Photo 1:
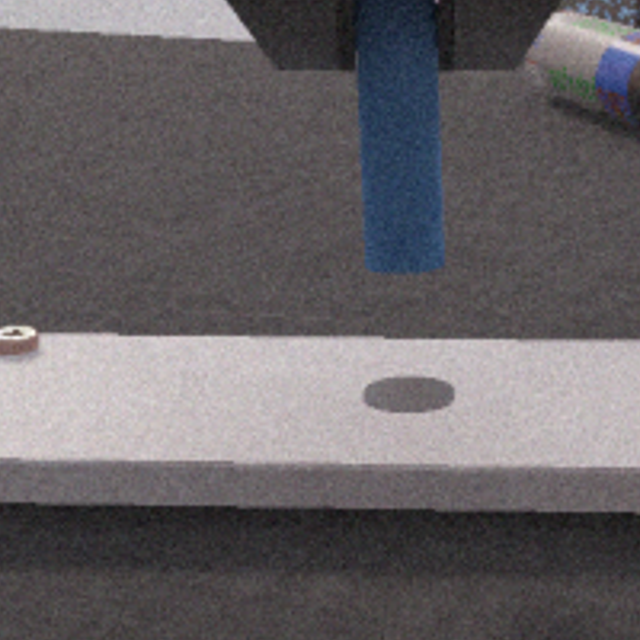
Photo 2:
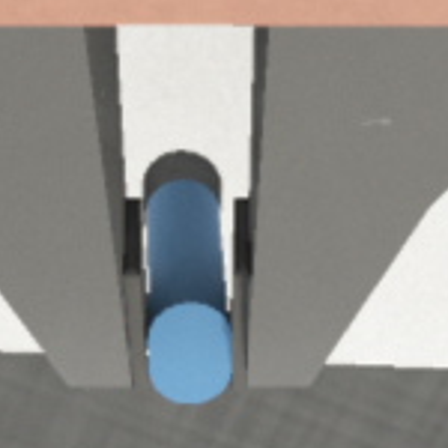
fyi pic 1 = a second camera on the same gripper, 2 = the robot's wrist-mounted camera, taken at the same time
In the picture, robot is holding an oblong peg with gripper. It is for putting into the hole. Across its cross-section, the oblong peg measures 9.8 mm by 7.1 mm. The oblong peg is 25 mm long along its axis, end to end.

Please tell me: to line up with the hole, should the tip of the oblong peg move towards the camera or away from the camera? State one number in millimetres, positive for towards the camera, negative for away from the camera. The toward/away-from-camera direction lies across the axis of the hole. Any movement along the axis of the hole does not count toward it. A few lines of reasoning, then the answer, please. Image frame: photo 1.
Photo 1: tip at [405, 261], hole at [409, 394]
Photo 2: tip at [183, 226], hole at [181, 199]
Let g be the gap along the axis, d the offset away from photo 1's camera, and s the offset to the right in photo 1
s ≈ -0.3 mm
In photo 1 it looks 11.7 mm out along the axis: 0.95 g + 0.3 d = 11.7
In photo 2 it looks 2.5 mm out along the axis: 0.41 g + 0.91 d + 0.04 s = 2.5
Solving: g = 13.3 mm, d = -3.3 mm
=> -3.3

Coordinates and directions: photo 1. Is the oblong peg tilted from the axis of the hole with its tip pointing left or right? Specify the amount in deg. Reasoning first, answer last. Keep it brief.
Tip at [405, 261]
20 mm back along its center line: [396, 37]
If it were straight, that would be at [404, 37]
The difference has a component of 8.4 px left
At about 11.49 px/mm, that's 8.4 / 11.49 = 0.7 mm
Its tail end leans asin(0.7 / 20) = 2° that way, so its tip points right
=> 2° right

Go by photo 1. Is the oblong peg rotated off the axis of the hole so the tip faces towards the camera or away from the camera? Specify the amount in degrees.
0°

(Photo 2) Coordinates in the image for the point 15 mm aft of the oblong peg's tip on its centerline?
[187, 298]

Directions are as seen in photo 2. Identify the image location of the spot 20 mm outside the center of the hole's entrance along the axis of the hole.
[178, 287]

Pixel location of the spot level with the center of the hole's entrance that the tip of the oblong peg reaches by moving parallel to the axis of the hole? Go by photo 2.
[184, 171]

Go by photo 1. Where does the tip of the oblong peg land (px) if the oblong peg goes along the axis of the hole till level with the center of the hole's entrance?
[405, 404]

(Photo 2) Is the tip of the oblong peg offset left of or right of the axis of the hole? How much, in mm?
0.2 mm right

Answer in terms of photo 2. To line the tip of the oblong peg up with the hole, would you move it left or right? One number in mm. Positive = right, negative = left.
-0.2
